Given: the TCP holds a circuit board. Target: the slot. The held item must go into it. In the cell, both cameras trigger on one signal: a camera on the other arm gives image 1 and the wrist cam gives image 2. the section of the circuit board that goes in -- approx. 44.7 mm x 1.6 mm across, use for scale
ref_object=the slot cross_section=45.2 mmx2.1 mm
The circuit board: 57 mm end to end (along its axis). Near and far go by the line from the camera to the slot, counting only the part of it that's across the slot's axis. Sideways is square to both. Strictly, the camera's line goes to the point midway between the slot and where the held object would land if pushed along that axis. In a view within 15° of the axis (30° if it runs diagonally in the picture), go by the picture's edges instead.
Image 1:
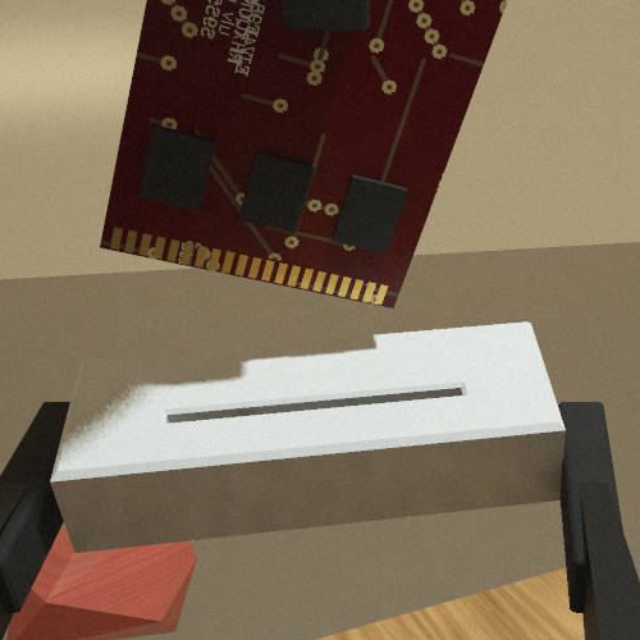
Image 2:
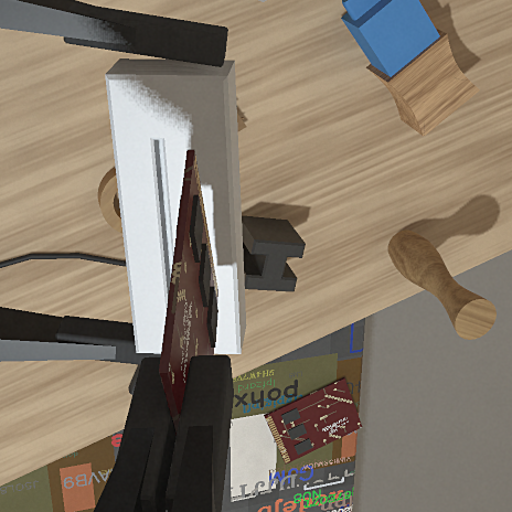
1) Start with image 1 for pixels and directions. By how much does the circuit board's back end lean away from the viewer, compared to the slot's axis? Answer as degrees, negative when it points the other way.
1
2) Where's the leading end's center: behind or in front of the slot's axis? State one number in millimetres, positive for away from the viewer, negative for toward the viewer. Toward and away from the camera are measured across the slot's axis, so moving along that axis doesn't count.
12.7
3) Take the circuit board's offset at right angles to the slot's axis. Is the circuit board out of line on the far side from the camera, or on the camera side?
On the far side from the camera, 12.7 mm.
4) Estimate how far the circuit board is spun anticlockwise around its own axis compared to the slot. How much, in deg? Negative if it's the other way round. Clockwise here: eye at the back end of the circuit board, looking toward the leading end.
1
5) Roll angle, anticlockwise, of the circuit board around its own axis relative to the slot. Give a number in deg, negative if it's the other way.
1
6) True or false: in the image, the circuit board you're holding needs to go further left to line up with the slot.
False
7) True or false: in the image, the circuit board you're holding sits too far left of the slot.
True
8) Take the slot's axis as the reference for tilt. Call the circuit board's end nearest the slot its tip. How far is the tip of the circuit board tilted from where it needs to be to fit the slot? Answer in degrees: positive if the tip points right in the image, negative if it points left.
-21°
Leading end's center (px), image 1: x=253, y=277
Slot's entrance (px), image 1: x=316, y=402
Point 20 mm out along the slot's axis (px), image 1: x=303, y=295
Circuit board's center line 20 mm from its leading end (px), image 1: x=286, y=161
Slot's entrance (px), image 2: x=165, y=228
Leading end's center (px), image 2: x=204, y=225
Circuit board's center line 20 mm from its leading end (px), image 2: x=197, y=292
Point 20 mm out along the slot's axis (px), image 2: x=149, y=264
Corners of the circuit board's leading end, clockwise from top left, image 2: x=187, y=150, x=195, y=150, x=218, y=290, x=211, y=290
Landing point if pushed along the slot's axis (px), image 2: x=213, y=199
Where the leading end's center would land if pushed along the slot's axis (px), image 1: x=266, y=358
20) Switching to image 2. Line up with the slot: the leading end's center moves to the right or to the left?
Left
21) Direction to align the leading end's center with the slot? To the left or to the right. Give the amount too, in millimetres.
8.2 mm left
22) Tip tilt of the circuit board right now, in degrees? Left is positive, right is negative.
+10°
